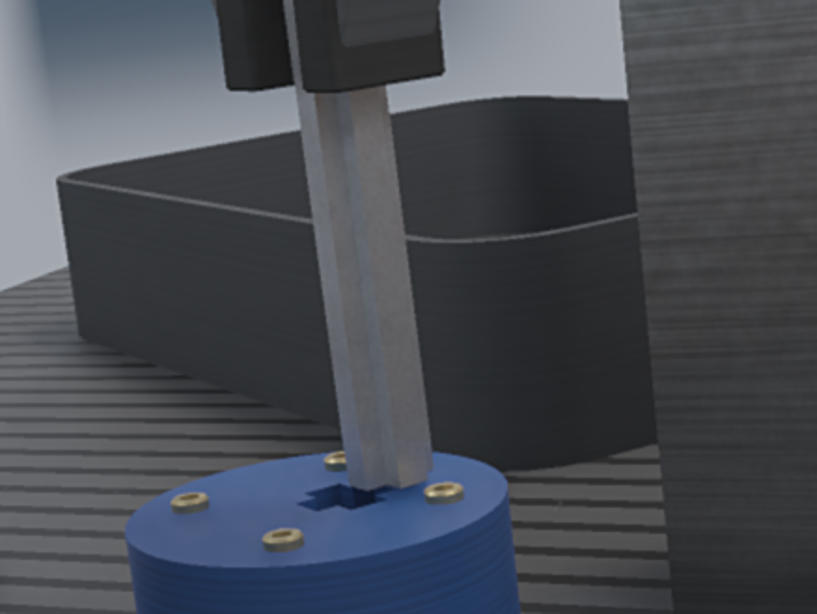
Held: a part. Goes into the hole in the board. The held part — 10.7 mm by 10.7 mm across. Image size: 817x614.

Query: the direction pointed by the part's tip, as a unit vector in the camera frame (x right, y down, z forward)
[0.14, 0.97, 0.22]

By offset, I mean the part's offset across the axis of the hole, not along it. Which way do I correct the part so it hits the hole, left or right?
left

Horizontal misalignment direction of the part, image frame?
right

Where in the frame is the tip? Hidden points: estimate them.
x=391, y=478

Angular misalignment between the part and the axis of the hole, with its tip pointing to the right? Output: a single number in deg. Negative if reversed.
+1

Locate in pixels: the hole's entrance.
x=345, y=496

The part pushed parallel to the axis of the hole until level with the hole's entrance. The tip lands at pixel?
x=392, y=486

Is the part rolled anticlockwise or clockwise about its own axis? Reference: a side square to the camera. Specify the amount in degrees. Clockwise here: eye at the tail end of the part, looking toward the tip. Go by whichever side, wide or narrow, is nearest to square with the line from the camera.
32 degrees anticlockwise

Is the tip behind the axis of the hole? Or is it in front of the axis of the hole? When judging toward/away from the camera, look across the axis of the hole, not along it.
behind
